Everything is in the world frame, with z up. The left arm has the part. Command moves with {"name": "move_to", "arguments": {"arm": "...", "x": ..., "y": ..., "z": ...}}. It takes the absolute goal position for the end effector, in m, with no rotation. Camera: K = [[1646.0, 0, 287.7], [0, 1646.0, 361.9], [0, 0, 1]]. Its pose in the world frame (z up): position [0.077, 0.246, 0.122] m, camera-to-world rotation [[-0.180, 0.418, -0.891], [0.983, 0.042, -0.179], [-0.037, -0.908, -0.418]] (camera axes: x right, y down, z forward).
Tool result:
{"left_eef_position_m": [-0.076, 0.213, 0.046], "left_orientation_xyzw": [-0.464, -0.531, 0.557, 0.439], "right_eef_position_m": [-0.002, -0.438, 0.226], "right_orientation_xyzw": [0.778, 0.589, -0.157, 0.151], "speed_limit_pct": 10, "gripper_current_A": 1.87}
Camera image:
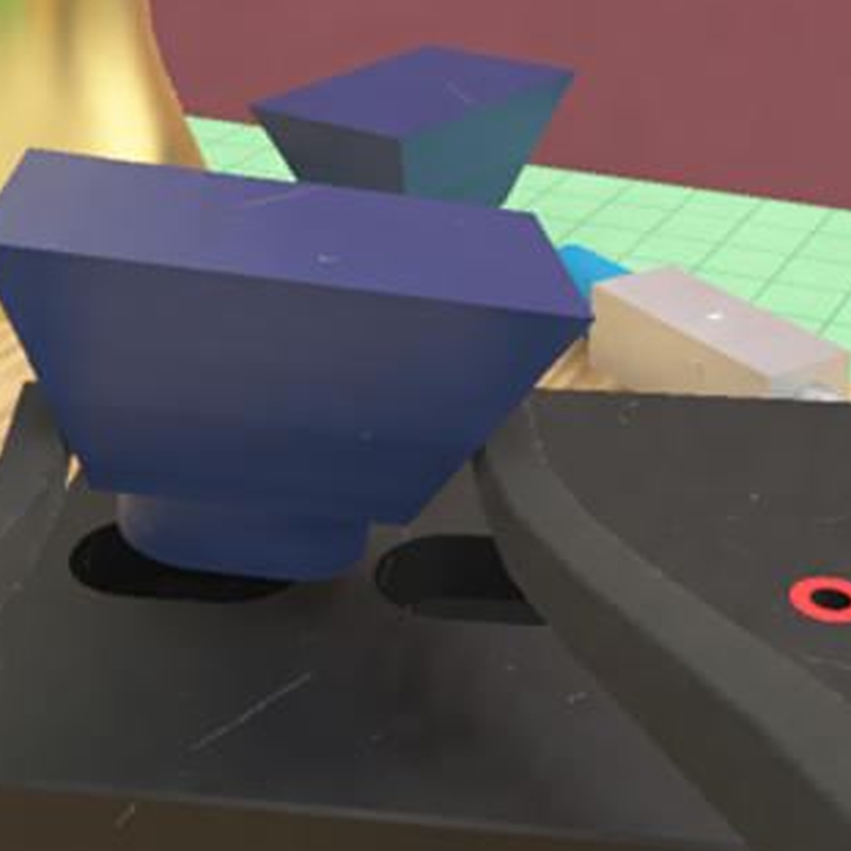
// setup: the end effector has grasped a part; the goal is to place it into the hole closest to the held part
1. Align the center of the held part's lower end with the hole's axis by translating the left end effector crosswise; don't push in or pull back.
{"name": "move_to", "arguments": {"arm": "left", "x": -0.080, "y": 0.206, "z": 0.046}}
